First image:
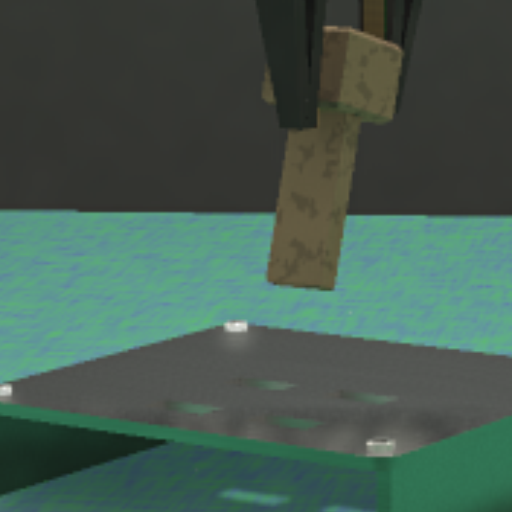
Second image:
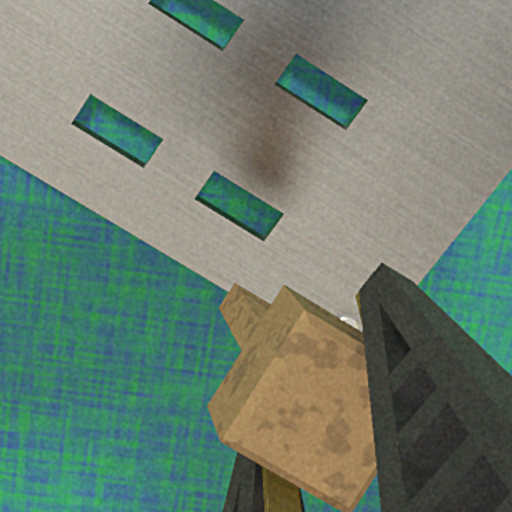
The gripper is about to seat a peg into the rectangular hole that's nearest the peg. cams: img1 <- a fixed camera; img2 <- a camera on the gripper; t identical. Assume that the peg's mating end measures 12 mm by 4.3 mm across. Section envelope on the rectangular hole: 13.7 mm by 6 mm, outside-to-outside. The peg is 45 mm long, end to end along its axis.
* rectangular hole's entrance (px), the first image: [284, 421]
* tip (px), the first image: [299, 287]
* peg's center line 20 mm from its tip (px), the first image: [317, 175]
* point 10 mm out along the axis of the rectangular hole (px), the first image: [283, 366]
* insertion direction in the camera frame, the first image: [0.01, 0.99, 0.11]
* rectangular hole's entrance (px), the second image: [239, 206]
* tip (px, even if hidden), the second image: [261, 315]
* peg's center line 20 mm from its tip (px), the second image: [286, 352]
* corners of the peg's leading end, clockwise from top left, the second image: [235, 286], [298, 324], [286, 343], [223, 305]
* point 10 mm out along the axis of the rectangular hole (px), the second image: [238, 231]
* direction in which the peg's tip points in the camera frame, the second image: [-0.12, -0.13, 0.98]
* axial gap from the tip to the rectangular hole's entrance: 25.4 mm
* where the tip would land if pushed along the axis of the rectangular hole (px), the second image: [260, 242]
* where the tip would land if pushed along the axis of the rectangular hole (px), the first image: [301, 429]

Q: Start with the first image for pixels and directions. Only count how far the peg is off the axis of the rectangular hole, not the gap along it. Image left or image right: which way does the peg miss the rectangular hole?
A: Image right

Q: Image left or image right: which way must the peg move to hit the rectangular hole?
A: Image left

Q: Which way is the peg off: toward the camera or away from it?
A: Toward the camera, 6.6 mm.

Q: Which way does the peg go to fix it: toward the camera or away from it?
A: Away from the camera, 6.6 mm.

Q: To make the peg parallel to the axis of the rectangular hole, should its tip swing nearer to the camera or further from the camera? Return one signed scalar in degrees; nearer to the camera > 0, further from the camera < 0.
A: -13

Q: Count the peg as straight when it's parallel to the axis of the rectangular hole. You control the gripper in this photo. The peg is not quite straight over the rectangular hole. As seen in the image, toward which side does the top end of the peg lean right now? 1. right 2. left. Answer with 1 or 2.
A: 1

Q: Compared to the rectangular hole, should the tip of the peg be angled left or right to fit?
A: Right.

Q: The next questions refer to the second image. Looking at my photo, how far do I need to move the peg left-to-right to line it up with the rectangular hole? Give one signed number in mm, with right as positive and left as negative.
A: -3.5 mm

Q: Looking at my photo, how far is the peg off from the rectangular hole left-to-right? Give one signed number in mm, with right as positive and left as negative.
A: +3.5 mm
